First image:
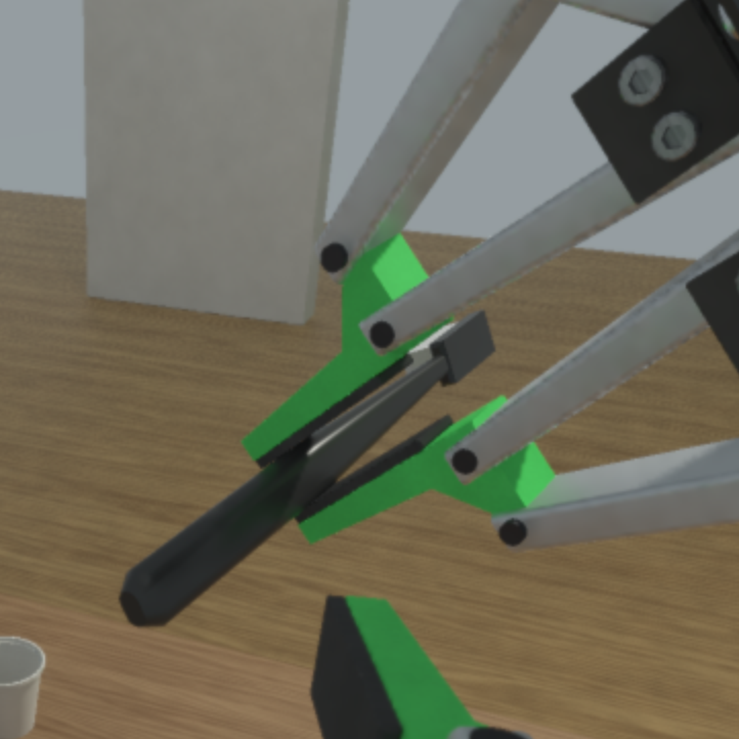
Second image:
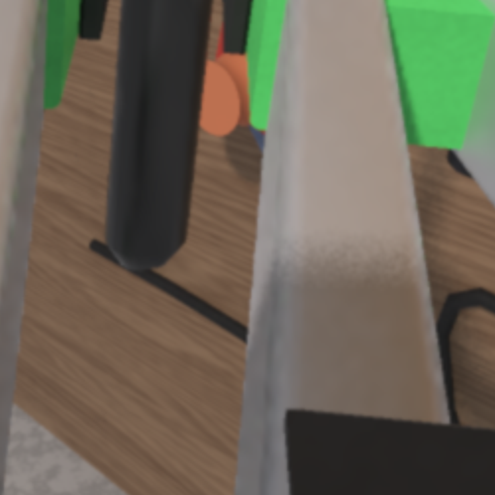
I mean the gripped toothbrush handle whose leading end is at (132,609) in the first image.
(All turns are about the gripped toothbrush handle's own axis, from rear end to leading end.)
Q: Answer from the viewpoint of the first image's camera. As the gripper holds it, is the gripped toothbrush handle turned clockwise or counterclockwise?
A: clockwise
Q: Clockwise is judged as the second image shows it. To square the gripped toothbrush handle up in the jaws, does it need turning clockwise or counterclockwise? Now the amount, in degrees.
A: clockwise, 17.0 deg
